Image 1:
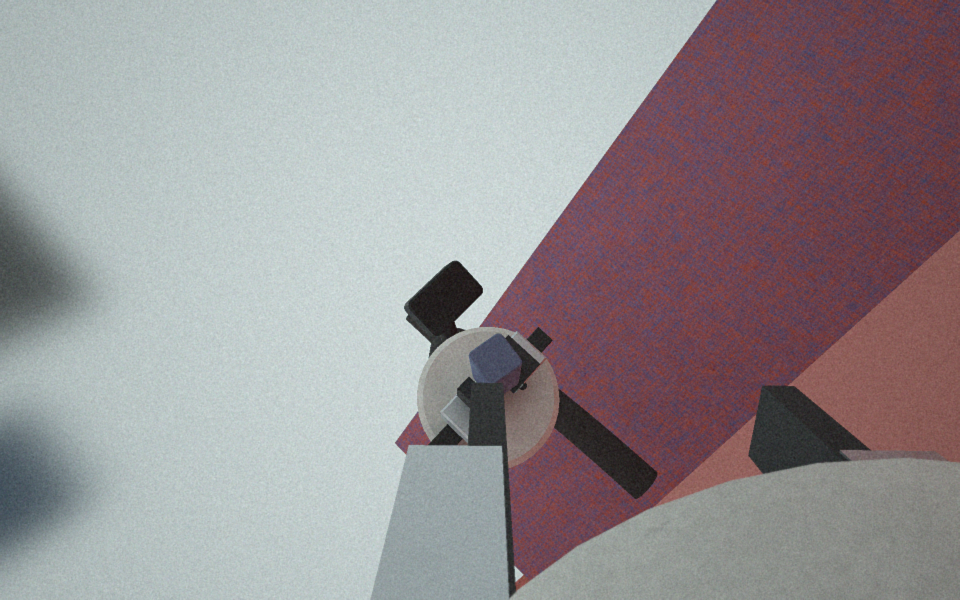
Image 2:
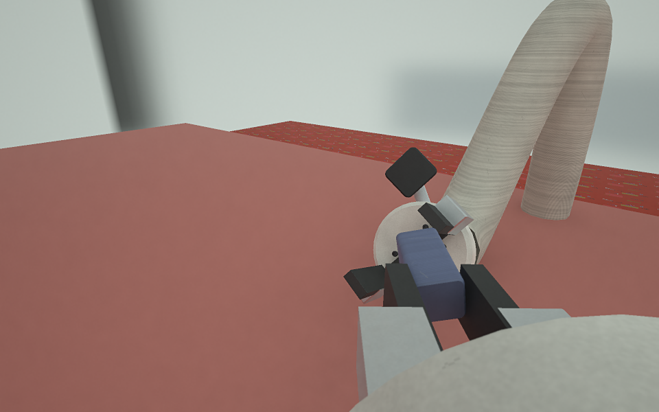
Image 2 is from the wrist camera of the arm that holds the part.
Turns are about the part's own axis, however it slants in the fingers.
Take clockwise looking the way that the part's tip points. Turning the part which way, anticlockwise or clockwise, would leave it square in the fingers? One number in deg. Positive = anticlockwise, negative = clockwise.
-11.4

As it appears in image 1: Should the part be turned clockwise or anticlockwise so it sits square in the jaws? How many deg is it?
11.4° anticlockwise

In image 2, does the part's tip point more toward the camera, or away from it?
Away

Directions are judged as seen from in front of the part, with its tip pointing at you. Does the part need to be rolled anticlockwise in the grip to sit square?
Yes

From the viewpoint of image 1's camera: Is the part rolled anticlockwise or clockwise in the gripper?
Clockwise
